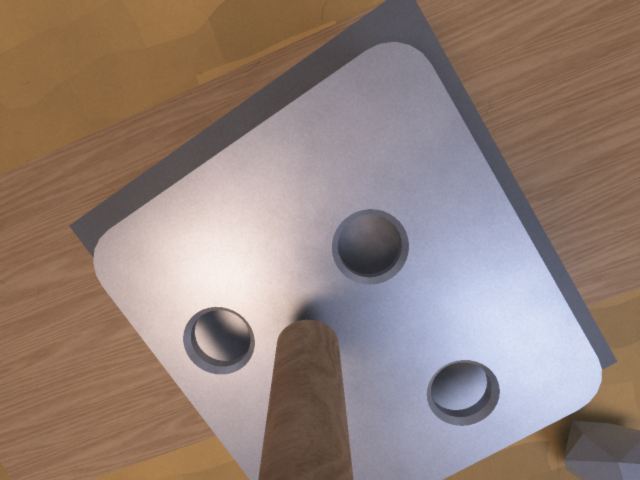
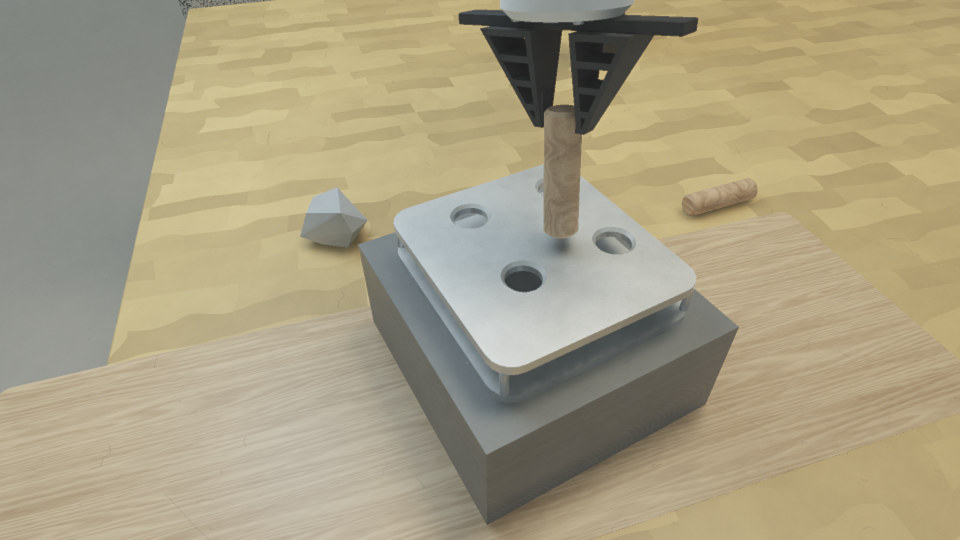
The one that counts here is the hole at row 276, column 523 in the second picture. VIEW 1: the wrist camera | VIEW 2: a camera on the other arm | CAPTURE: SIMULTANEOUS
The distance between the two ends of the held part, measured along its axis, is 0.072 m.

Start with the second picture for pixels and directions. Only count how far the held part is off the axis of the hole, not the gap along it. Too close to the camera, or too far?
Too far.
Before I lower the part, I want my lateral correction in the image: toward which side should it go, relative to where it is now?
The left.
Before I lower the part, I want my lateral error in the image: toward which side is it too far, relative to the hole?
The right.
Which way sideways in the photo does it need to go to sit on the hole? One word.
left
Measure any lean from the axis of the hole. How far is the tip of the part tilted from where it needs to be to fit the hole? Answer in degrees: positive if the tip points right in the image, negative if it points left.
+4°
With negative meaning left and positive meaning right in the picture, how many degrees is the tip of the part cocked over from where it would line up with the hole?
4°
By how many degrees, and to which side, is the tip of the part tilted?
4° to the right
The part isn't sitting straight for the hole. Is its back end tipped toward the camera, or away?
Away
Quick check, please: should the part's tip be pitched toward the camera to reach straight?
No
